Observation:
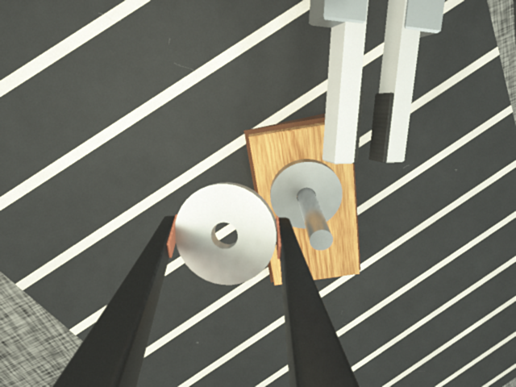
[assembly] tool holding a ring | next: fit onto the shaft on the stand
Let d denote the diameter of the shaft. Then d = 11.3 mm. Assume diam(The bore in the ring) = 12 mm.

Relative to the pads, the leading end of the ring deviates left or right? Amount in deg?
right, 8.9°

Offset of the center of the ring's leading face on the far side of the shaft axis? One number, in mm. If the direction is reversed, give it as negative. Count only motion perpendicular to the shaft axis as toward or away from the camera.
-12.7

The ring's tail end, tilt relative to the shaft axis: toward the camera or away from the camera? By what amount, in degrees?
toward, 14.1°

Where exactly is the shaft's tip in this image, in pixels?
(321, 240)

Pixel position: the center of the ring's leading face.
(227, 231)

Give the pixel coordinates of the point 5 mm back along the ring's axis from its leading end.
(225, 234)

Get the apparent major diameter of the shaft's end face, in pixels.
24 px

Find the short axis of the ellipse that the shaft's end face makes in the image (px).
20 px

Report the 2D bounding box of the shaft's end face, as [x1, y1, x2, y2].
[309, 229, 333, 250]

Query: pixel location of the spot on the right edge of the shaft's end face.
(333, 239)

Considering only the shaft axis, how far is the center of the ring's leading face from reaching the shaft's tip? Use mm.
6.1 mm

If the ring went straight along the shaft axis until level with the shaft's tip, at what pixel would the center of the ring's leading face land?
(228, 225)
